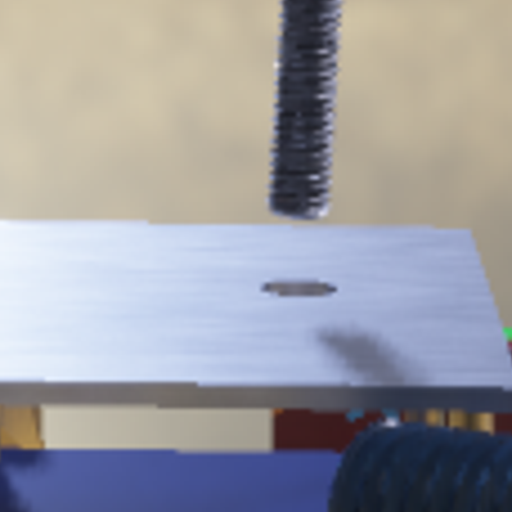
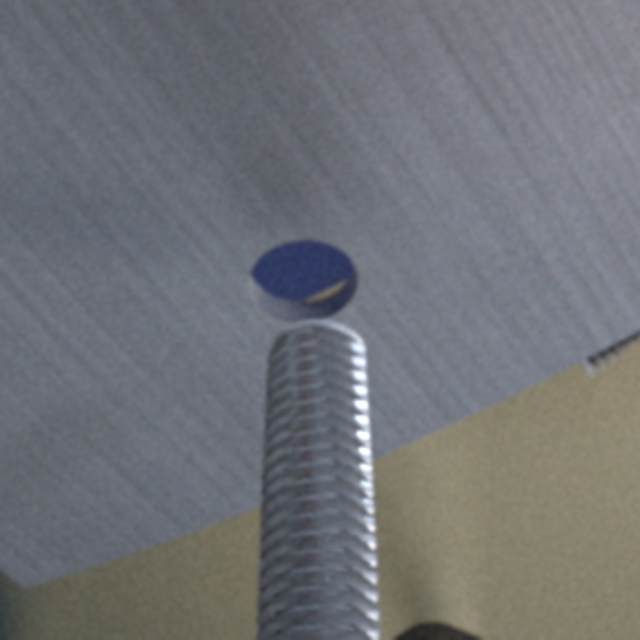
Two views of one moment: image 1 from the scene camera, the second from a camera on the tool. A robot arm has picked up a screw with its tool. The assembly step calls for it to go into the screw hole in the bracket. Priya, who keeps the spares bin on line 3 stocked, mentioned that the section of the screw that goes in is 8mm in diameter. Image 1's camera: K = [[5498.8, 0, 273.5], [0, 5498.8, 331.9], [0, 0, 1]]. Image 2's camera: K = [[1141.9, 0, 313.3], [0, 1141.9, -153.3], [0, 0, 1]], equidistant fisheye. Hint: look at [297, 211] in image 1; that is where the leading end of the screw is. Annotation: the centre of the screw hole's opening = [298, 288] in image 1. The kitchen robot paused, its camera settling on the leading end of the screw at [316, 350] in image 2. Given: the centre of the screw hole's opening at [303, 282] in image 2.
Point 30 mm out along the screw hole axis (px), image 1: [304, 50]
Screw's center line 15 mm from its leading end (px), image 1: [305, 95]
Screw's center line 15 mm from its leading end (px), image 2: [317, 500]
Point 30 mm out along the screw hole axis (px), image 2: [327, 556]
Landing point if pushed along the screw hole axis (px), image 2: [309, 276]
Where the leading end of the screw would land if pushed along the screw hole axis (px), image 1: [296, 286]
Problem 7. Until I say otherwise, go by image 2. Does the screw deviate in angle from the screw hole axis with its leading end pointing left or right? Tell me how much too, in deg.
4 degrees right
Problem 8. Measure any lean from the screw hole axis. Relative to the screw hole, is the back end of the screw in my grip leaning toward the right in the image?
No
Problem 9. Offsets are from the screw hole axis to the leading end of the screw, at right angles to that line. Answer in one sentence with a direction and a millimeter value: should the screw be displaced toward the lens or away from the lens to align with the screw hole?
It should be displaced 0.6 mm away from the lens.
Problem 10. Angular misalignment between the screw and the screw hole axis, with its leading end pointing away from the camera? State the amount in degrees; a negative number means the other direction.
-4
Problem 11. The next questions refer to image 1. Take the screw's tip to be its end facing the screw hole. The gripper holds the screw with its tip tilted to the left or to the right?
The tip is tilted to the left.
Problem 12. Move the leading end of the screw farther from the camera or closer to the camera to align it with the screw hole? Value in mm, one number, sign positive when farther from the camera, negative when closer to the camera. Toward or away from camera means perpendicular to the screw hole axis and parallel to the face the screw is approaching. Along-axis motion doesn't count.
-0.8
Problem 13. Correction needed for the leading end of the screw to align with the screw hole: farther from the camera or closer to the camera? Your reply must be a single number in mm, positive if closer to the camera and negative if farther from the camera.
0.8
